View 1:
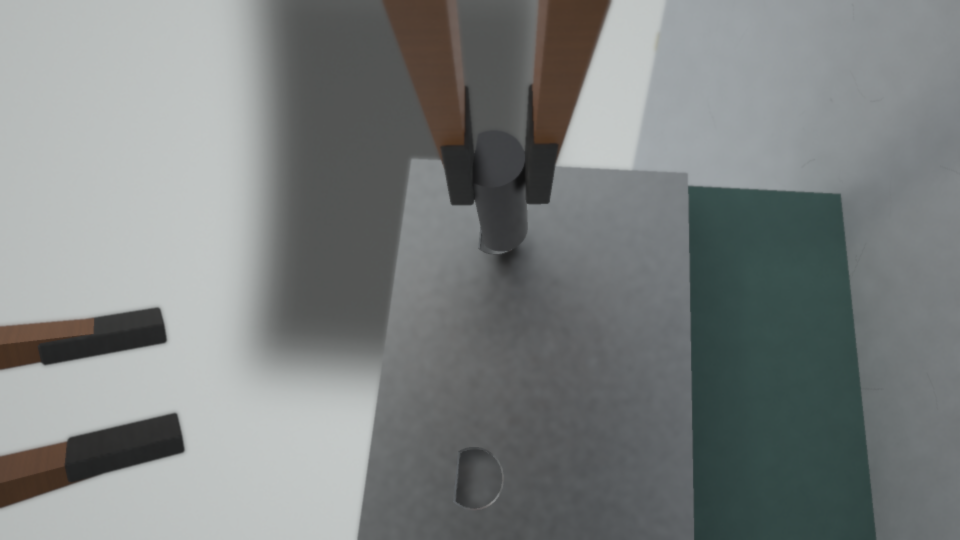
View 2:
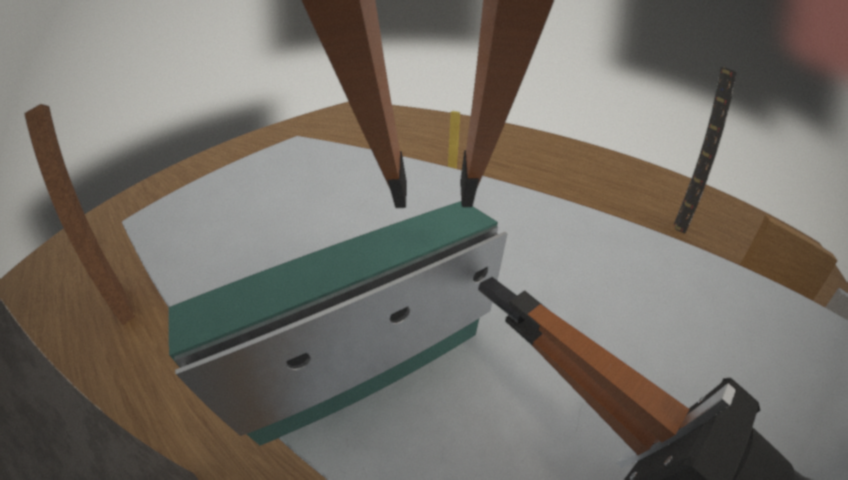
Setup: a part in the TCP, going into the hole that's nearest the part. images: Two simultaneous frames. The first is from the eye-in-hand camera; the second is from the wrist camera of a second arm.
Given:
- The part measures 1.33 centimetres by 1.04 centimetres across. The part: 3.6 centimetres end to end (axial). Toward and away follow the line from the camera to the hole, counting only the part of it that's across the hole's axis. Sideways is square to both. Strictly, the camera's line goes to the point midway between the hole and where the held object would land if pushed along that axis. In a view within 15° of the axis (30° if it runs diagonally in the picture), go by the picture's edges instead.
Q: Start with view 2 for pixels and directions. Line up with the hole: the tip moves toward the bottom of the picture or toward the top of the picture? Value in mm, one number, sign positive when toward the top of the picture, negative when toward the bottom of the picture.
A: 3
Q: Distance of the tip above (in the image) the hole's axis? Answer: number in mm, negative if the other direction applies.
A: -3
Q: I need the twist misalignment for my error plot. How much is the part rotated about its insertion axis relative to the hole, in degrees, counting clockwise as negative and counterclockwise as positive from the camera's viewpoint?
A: -3°
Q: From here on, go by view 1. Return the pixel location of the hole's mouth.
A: (495, 229)
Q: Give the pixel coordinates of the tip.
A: (501, 227)
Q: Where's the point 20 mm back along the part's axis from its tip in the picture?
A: (497, 192)
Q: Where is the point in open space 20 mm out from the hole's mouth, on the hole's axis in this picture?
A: (493, 197)
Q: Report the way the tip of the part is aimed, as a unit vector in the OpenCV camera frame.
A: [0.09, 0.33, 0.94]
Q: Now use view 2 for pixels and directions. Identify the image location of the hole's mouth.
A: (480, 274)
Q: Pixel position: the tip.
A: (485, 283)
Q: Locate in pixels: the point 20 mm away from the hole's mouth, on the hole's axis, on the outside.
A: (501, 290)
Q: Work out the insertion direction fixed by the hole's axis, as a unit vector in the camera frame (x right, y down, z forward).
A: [-0.57, -0.48, 0.66]
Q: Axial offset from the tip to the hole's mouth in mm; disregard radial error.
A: 7 mm
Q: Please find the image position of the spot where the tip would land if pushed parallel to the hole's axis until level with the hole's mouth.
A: (478, 277)
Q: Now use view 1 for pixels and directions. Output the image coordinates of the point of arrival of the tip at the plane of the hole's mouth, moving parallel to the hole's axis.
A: (502, 238)
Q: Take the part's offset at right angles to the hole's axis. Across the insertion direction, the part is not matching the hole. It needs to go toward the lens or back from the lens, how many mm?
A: Back from the lens, 3 mm.
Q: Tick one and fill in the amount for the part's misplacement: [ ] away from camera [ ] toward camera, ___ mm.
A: Toward camera, 3 mm
